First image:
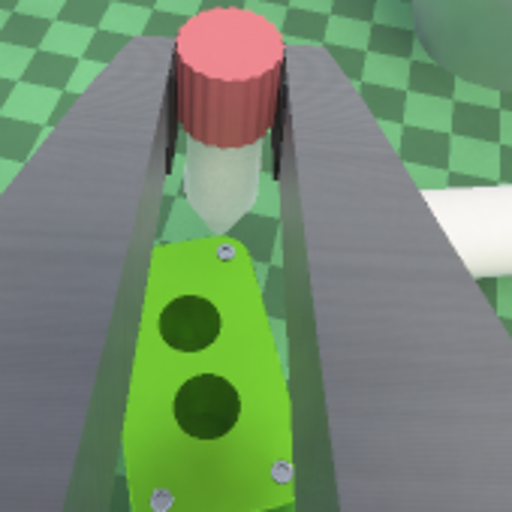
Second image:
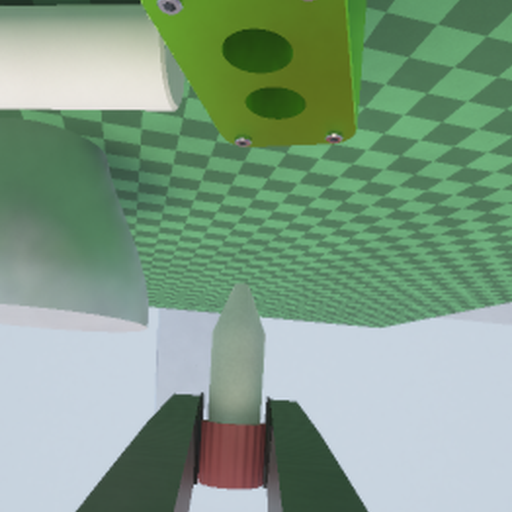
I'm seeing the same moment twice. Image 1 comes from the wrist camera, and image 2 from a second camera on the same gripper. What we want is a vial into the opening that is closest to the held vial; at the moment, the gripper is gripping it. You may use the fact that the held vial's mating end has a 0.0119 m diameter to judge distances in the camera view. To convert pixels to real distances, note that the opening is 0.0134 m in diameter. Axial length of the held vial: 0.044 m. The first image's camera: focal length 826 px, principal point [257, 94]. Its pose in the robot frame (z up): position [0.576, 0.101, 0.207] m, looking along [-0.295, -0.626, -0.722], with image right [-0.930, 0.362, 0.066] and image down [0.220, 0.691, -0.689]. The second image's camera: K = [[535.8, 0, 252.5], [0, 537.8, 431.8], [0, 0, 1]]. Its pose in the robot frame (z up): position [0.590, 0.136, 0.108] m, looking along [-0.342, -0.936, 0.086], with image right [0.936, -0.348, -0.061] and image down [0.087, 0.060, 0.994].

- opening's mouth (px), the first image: [189, 323]
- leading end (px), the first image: [219, 227]
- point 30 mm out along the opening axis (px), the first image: [191, 244]
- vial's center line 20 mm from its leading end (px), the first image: [223, 155]
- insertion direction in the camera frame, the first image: [-0.07, 0.69, 0.72]
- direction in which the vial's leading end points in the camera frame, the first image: [-0.07, 0.69, 0.72]
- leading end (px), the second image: [241, 284]
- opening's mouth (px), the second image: [275, 104]
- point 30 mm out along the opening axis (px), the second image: [267, 244]
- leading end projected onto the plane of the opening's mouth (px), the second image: [252, 95]
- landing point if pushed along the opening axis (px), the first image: [213, 335]
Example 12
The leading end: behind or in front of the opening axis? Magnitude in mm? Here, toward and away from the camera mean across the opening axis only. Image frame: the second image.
2.7 mm in front
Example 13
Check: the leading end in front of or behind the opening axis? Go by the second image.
in front
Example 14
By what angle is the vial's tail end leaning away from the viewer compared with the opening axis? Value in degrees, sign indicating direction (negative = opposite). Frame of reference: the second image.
0
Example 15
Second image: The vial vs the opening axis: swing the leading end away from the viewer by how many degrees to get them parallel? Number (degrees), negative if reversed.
0
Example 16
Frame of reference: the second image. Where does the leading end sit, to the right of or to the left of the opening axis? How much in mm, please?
5.1 mm left
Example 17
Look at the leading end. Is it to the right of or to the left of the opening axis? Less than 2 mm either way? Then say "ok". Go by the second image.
left
